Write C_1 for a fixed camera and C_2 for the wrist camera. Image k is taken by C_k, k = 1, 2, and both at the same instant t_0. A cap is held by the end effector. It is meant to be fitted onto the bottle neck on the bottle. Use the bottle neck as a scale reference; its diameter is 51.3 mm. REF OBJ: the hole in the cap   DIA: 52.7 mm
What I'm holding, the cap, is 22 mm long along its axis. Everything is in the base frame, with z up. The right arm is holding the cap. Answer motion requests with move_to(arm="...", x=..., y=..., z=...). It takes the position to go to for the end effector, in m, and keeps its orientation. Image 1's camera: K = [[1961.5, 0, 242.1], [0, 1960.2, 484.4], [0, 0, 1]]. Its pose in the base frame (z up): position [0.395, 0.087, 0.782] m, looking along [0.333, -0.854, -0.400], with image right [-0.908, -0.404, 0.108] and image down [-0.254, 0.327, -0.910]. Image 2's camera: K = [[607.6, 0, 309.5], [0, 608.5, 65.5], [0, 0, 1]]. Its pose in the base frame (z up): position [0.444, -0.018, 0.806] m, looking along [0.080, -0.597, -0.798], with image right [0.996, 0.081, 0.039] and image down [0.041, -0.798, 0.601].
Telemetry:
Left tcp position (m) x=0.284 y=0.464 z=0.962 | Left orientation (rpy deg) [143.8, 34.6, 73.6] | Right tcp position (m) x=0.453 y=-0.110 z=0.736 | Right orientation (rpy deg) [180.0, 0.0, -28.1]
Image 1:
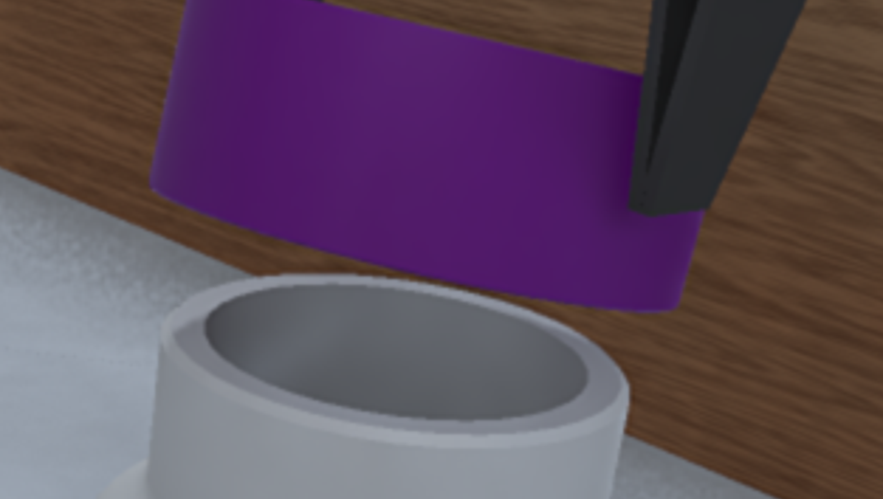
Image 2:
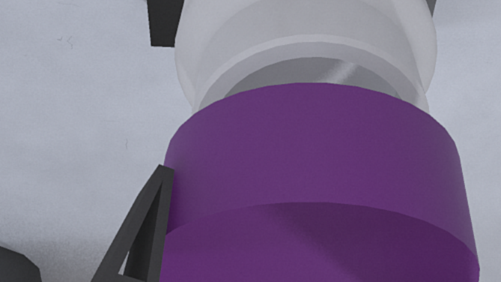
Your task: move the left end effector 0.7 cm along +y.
move_to(arm="left", x=0.284, y=0.471, z=0.962)

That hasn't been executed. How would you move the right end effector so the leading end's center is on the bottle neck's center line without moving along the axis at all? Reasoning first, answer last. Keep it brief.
Now at x=0.453 y=-0.110 z=0.736
Move by x=0.000 y=-0.001 z=0.000
x: 0.453 + 0.000 = 0.453
y: -0.110 - 0.001 = -0.111
z: 0.736 + 0.000 = 0.736
Answer: move_to(arm="right", x=0.453, y=-0.111, z=0.736)
